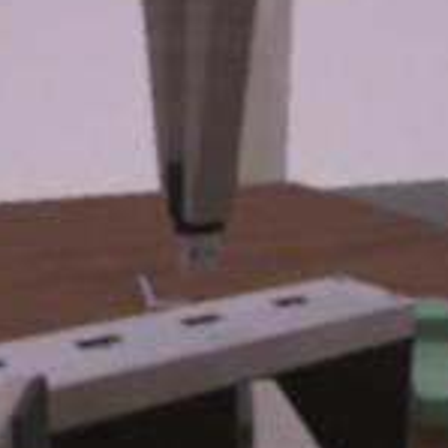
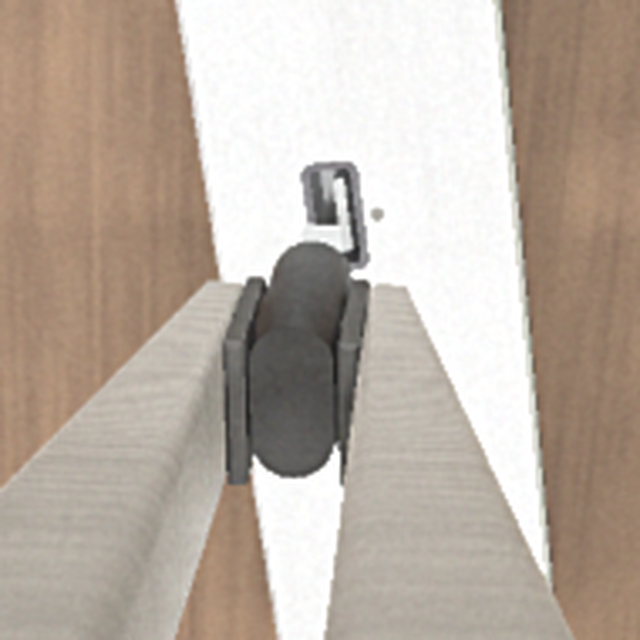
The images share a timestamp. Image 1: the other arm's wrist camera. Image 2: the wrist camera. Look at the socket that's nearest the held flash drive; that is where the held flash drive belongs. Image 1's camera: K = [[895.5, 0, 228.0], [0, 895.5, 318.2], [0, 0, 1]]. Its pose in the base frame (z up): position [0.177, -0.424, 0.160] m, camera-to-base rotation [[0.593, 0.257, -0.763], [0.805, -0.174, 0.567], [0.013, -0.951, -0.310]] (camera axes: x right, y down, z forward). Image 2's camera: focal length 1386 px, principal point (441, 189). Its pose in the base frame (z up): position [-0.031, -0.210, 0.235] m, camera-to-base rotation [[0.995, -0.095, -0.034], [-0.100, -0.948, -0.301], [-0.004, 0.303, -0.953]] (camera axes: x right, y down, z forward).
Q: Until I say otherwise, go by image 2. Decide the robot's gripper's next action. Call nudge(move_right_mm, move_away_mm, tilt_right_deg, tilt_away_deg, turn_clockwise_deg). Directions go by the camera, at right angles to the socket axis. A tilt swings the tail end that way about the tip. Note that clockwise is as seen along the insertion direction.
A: nudge(-0.1, -0.8, 0, 0, -7)
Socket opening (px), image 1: (201, 320)
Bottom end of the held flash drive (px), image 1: (199, 268)
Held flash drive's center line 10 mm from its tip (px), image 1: (199, 238)
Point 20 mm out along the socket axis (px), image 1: (201, 260)
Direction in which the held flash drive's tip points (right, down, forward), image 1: [-0.01, 0.95, 0.31]
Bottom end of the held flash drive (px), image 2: (322, 273)
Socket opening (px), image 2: (335, 217)
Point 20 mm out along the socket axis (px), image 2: (321, 274)
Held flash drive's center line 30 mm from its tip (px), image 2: (296, 387)
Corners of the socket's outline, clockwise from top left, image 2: (308, 172), (349, 168), (361, 262), (321, 266)
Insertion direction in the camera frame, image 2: [0.00, -0.30, 0.95]
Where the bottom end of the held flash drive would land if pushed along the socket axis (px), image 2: (334, 223)
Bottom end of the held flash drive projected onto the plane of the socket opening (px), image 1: (199, 320)
